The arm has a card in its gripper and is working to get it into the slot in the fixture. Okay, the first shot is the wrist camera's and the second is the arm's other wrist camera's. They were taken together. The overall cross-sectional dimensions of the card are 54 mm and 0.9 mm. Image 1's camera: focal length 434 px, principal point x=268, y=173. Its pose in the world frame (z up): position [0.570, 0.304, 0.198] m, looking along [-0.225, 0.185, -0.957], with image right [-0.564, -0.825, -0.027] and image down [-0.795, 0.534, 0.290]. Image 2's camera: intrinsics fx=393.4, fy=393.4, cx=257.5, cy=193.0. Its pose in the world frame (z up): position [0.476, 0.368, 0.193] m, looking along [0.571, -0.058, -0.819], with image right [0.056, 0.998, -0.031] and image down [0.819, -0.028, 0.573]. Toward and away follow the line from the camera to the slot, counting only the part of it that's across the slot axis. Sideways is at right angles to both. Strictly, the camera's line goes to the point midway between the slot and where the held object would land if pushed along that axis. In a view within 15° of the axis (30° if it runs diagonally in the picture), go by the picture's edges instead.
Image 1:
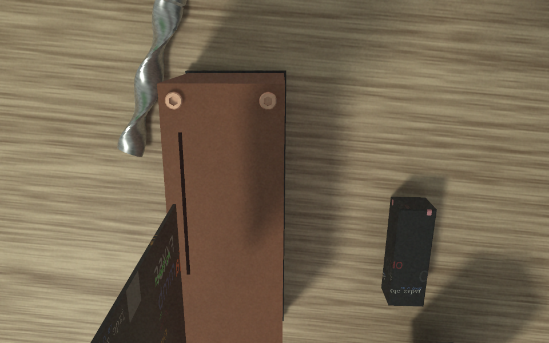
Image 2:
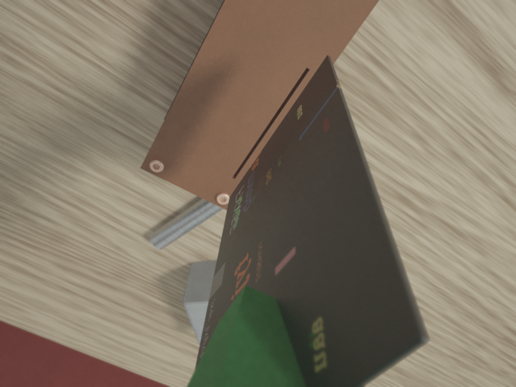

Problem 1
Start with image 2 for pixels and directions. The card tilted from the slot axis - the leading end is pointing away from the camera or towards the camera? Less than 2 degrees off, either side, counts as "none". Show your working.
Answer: If it were straight, the card would be seen about 26° from end-on
It's seen about 26° from end-on
Its tail end leans 26 - 26 = 0°
Answer: none
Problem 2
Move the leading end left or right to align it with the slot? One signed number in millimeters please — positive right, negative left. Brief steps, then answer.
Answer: Leading end at x=274, y=134, slot at x=267, y=128
Gap along the axis ≈ 33.2 mm
Pushed straight in, it lands at x=273, y=93
Its miss has a component of 6.0 px right
Scale that way ≈ 2.66 px/mm
Offset = 6.0 / 2.66 = 2.3 mm
Answer: -2.3
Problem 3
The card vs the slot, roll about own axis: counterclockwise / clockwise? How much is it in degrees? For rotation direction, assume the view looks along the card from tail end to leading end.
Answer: 0 degrees
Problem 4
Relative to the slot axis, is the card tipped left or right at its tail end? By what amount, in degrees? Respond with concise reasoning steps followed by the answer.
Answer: Leading end at x=274, y=134
50 mm back along its center line: x=268, y=248
If it were straight, that would be at x=274, y=251
The difference has a component of 6.2 px left
At about 5.19 px/mm, that's 6.2 / 5.19 = 1.2 mm
Its tail end leans asin(1.2 / 50) = 1° that way, so its leading end points right
Answer: 1 degree left
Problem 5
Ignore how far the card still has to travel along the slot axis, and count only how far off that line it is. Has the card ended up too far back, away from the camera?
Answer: No
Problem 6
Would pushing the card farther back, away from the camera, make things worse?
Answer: No
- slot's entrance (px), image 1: x=184, y=207
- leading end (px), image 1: x=180, y=290
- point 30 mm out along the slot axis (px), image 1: x=162, y=244
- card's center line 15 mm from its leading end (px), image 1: x=169, y=321
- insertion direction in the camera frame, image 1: [0.03, -0.29, 0.96]
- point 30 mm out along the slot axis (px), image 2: x=266, y=168
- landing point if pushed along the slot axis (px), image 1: x=200, y=240
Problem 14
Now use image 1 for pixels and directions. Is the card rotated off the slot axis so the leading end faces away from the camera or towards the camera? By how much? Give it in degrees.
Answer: 1 degree away
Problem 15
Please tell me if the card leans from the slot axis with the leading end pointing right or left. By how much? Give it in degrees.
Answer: 1 degree left
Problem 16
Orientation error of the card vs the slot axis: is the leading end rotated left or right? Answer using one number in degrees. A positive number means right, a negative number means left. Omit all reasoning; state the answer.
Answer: -1
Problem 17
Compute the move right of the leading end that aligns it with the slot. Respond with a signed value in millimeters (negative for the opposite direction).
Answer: -10.6
